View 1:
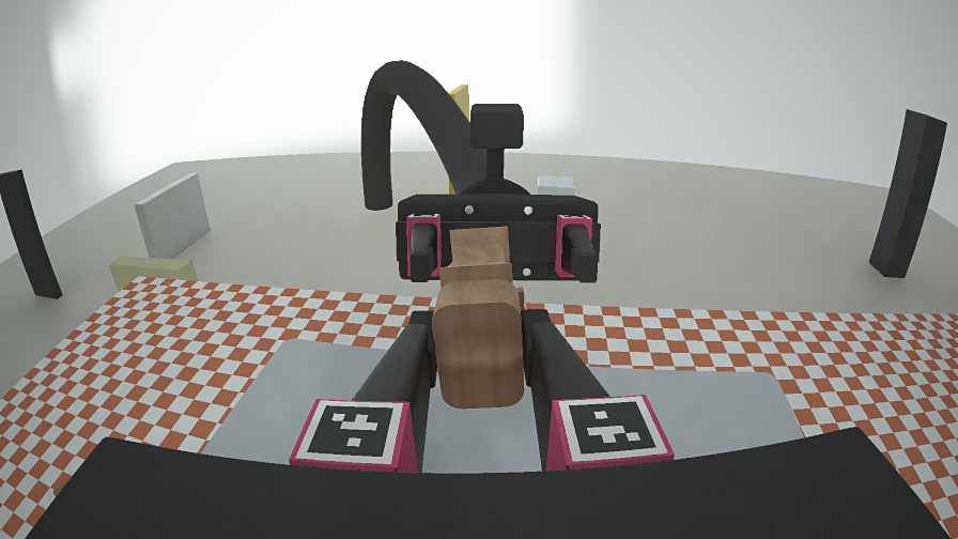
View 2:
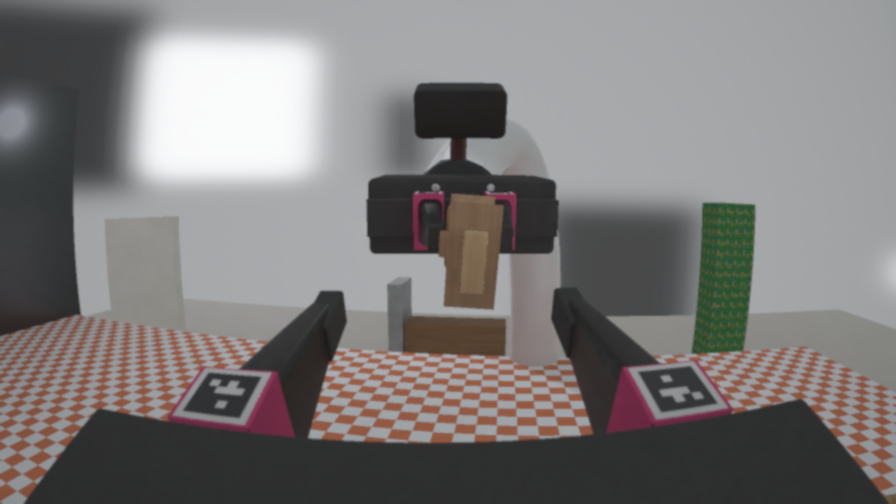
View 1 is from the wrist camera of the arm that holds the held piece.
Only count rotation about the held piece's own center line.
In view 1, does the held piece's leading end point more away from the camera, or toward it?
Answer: Away

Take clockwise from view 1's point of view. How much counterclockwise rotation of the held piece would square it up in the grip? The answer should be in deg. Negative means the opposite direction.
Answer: -4

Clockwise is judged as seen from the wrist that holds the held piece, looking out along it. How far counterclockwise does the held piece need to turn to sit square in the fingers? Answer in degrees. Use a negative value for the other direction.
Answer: -4
